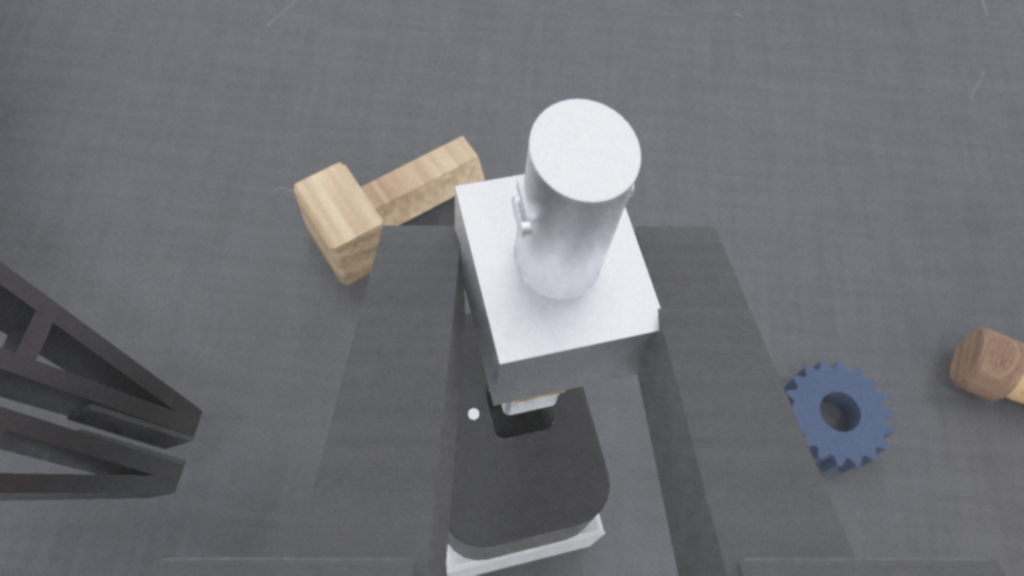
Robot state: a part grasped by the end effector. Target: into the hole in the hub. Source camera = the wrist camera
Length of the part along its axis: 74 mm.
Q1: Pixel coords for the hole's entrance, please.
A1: (519, 404)
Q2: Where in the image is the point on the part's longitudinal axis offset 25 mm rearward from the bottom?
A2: (537, 334)
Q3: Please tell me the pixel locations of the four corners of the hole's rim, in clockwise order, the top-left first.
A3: (483, 382), (541, 369), (557, 426), (497, 440)
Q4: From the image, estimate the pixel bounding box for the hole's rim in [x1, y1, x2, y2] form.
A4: [483, 369, 557, 440]
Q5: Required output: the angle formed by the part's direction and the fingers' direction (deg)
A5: 59
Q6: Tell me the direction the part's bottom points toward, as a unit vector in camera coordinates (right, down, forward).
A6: [-0.07, 0.42, 0.90]
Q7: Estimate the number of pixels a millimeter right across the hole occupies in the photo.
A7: 5.4
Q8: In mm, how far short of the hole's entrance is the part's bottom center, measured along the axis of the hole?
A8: 4.3 mm
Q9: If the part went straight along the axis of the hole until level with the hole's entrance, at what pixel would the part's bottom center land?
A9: (522, 392)
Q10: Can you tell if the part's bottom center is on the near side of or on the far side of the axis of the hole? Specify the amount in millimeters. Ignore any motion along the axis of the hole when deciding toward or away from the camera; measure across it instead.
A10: 2.4 mm to the far side
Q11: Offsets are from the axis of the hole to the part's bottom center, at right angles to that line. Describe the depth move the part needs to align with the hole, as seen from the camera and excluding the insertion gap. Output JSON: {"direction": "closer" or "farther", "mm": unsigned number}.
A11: {"direction": "closer", "mm": 2.4}
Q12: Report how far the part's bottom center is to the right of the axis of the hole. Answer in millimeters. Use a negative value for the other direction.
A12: 0.0
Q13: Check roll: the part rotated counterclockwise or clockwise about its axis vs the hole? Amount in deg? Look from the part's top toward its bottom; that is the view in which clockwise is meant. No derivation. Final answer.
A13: 0 deg
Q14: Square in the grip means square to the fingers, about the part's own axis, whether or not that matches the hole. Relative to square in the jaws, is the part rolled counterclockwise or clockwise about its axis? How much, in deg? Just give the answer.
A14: 14 deg counterclockwise
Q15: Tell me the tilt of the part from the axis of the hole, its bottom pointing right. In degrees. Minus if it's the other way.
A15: 0
